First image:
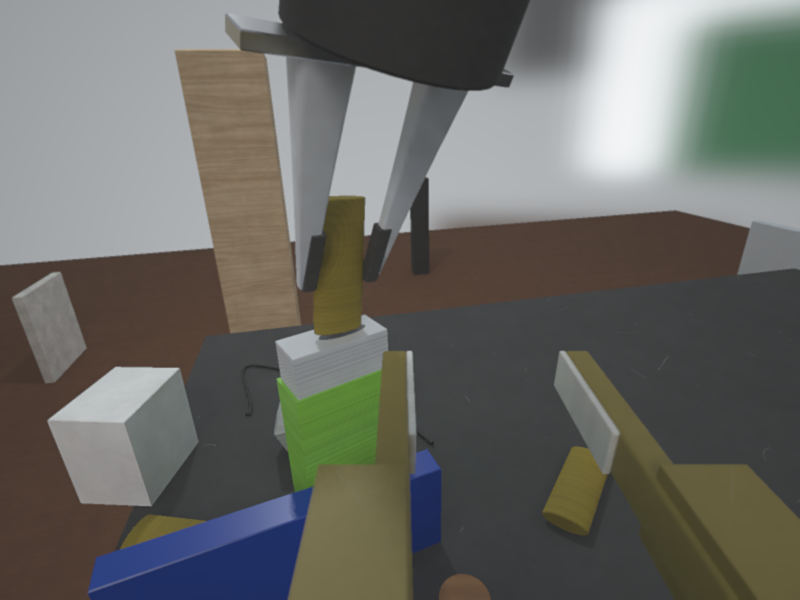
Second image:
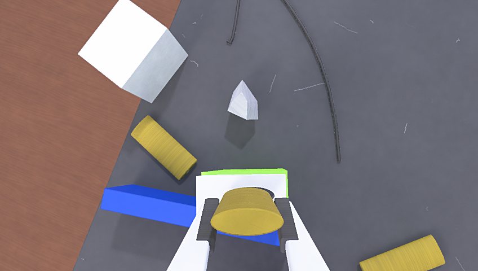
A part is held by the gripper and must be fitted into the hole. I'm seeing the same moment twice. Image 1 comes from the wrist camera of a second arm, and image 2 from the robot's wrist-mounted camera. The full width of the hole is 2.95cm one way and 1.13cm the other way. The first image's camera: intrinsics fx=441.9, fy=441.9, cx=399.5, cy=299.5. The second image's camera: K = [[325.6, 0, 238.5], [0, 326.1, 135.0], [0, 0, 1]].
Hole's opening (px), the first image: (342, 331)
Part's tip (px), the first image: (338, 329)
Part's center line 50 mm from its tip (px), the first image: (339, 243)
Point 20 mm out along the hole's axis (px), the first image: (339, 299)
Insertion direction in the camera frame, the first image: [0.03, 0.92, 0.38]
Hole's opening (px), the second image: (251, 195)
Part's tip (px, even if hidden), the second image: (246, 196)
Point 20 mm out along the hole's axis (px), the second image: (248, 199)
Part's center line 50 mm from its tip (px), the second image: (246, 211)
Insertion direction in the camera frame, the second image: [0.11, 0.09, 0.99]
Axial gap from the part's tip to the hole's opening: 2 mm
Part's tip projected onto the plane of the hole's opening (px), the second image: (247, 195)
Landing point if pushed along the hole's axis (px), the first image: (338, 333)
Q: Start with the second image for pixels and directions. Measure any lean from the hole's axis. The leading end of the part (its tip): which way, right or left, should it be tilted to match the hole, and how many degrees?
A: Right, 5°
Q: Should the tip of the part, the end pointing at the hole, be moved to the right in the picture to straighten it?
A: Yes
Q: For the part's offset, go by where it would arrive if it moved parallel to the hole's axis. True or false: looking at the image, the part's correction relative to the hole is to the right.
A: True
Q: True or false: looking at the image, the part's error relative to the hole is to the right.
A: False
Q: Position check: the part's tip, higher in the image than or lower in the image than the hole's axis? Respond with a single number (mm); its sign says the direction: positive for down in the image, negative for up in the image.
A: 0
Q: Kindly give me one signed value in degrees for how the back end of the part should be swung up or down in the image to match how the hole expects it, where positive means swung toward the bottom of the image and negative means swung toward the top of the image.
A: -2°
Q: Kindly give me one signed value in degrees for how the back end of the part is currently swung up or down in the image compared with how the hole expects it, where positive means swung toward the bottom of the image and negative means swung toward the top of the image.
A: +2°
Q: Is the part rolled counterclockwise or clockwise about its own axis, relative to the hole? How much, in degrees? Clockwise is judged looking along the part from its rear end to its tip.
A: Clockwise, 1°
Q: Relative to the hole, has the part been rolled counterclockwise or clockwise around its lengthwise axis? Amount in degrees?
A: Clockwise, 1°
